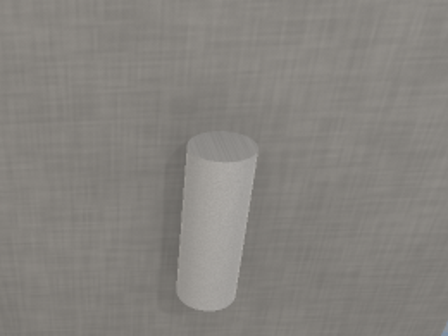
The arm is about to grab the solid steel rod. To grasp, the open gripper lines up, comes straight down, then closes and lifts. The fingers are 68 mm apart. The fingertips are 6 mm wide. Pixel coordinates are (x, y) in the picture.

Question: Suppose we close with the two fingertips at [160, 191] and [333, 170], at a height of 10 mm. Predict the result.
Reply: It's held firmly, and lifts cleanly.
